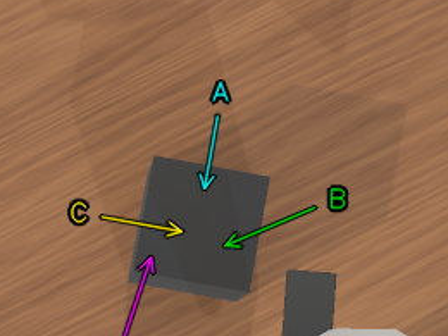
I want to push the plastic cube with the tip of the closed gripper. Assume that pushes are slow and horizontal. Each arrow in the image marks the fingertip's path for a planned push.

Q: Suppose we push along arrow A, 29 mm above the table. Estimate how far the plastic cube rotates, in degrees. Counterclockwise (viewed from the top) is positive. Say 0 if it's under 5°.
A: 0
